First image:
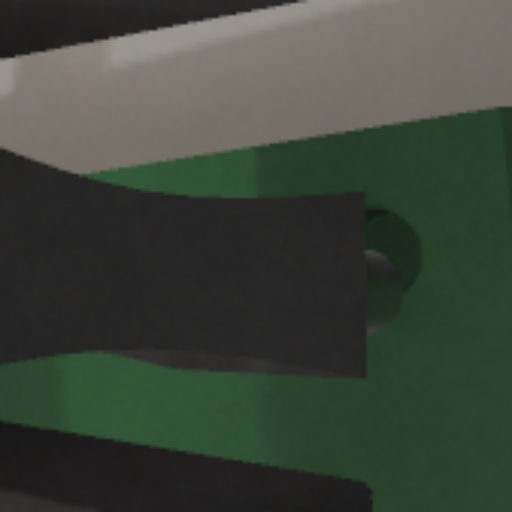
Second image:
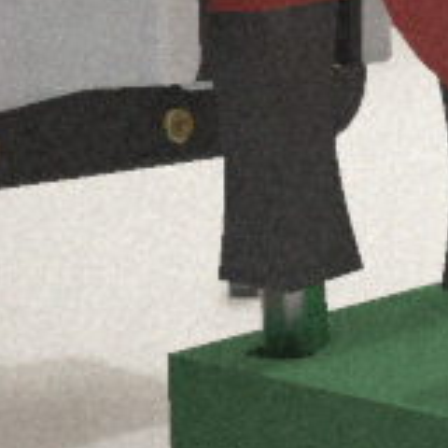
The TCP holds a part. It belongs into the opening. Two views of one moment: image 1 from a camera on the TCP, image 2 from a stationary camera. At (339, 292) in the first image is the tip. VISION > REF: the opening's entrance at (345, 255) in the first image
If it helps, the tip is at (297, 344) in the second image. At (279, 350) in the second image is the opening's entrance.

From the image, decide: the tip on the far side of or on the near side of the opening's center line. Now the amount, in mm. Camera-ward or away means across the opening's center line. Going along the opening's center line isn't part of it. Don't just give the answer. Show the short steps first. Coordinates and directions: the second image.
The second image: tip at (297, 344), opening at (279, 350)
The first image: tip at (339, 292), opening at (345, 255)
Let g be the gap along the axis, d the offset away from the second image's camera, and s the offset to the right in the second image
s ≈ 2.4 mm
In the second image it looks 0.7 mm out along the axis: 0.97 g + 0.24 d = 0.7
In the first image it looks 0.5 mm out along the axis: 0.51 g - 0.66 d + 0.55 s = 0.5
Solving: g = 0.3 mm, d = 1.5 mm
Answer: 1.5 mm to the far side
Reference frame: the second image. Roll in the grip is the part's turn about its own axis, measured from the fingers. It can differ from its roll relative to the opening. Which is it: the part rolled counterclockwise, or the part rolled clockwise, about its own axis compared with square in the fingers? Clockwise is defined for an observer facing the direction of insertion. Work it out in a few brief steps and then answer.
Across its tip, its midline runs from (279, 350) to (314, 337)
Square in the fingers, that would run from (278, 350) to (315, 337)
So it's rolled about 2° counterclockwise
Answer: counterclockwise
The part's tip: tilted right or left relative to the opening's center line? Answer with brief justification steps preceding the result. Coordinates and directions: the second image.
Tip at (297, 344)
30 mm back along its center line: (276, 113)
If it were straight, that would be at (289, 111)
The difference has a component of 13.2 px left
At about 7.71 px/mm, that's 13.2 / 7.71 = 1.7 mm
Its rear end leans asin(1.7 / 30) = 3° that way, so its tip points right
Answer: right
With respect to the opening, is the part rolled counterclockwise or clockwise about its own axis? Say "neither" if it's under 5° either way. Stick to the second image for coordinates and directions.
neither
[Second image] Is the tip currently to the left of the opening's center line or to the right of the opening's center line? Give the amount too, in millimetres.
2.4 mm right
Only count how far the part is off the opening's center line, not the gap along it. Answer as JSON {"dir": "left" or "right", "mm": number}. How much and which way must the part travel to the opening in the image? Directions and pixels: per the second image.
{"dir": "left", "mm": 2.4}
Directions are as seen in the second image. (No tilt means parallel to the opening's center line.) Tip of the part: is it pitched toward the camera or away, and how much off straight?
Away, 3°
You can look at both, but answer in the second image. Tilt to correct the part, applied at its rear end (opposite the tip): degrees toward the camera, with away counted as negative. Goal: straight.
-3°
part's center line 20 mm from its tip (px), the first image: (161, 278)
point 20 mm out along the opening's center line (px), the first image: (168, 259)
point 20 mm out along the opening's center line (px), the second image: (273, 194)
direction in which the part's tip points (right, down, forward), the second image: [0.09, 1.00, 0.00]
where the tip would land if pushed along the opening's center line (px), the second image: (297, 347)
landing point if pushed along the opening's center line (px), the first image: (342, 291)
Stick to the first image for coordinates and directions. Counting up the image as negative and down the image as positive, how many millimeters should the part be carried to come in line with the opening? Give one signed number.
-2.8 mm
